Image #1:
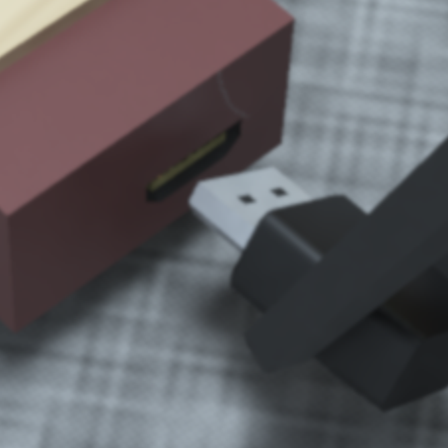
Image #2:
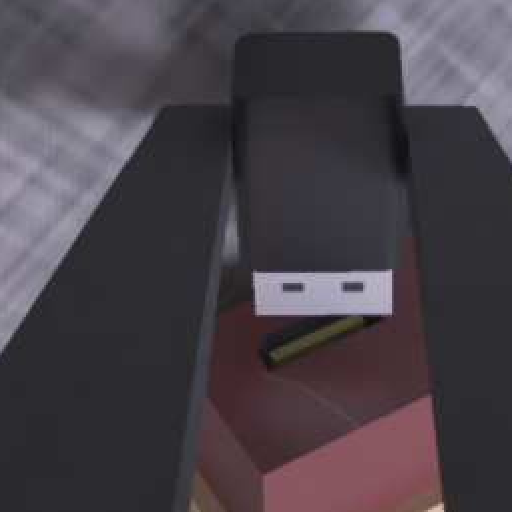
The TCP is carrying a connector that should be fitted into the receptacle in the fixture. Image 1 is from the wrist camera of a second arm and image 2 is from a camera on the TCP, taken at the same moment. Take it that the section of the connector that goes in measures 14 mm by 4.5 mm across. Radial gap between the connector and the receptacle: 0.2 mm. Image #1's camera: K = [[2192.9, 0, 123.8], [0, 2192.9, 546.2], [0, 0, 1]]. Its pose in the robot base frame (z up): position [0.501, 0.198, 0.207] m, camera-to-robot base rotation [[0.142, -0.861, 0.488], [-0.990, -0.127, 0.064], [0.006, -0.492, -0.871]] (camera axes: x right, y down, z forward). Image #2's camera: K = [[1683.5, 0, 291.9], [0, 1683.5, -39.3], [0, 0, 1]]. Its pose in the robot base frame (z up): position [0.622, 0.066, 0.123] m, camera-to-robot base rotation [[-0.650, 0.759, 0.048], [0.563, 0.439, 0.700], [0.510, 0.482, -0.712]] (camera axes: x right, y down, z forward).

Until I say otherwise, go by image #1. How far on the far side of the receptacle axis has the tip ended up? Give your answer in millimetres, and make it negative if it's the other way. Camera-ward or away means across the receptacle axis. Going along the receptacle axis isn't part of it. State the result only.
-1.0
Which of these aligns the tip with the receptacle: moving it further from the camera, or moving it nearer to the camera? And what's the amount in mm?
1.0 mm further
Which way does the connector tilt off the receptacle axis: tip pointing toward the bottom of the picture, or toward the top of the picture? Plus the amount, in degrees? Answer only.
1 degree down
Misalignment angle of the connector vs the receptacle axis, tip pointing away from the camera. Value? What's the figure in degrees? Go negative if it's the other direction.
-1
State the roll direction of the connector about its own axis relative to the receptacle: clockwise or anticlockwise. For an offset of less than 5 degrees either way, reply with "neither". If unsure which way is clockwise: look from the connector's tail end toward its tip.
clockwise
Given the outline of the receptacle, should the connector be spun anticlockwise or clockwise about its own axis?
anticlockwise
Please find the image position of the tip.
(227, 189)
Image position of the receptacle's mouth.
(193, 165)
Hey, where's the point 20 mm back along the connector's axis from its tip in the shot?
(357, 298)
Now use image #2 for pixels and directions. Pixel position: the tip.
(323, 300)
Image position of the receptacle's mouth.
(317, 331)
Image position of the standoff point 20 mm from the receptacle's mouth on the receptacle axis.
(316, 191)
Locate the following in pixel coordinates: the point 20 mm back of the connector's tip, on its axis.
(319, 156)
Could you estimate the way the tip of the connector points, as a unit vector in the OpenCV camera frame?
[0.03, 0.82, 0.58]
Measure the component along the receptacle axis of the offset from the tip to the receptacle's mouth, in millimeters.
5.6
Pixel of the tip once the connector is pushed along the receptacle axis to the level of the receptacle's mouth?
(323, 337)
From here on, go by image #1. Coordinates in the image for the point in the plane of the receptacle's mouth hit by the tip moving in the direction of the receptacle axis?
(192, 160)
